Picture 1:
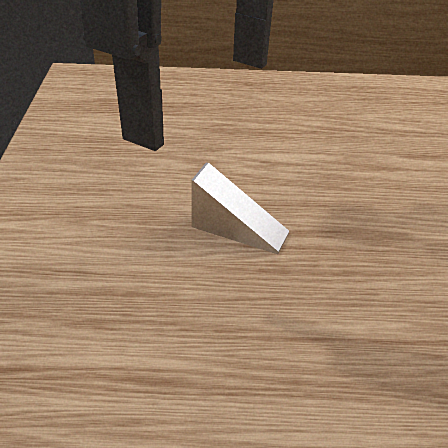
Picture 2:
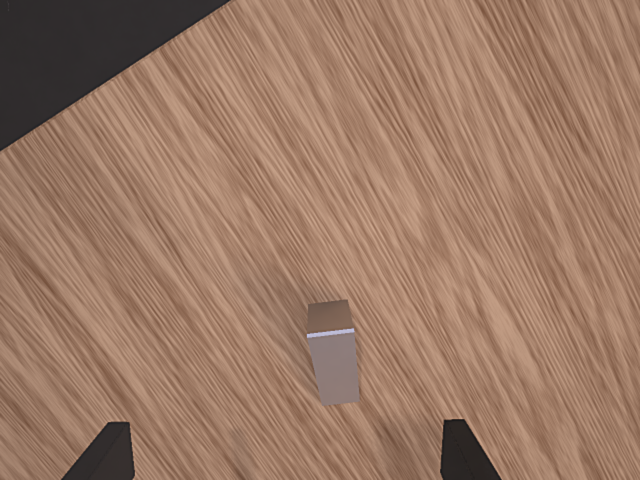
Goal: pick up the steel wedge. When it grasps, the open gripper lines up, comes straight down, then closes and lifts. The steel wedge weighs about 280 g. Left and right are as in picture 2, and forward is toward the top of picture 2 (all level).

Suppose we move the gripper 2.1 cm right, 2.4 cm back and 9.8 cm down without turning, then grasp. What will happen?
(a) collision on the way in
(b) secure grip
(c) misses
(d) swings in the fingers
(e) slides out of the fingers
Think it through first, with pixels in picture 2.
Open fingertips: [242, 369] and [426, 368]
Their height above the table: 1.1 cm
Way in: clear.
The fingers overlap it by 1.6 cm from their tips.
Width at the pads: 2.5 cm
Once gripped, the pads press on it head-on.
Weight: about 280 g
Center of mass: [333, 349], 1.3 cm horizontally from the middle of where it's gripped
The pads can hold that.
Answer: b
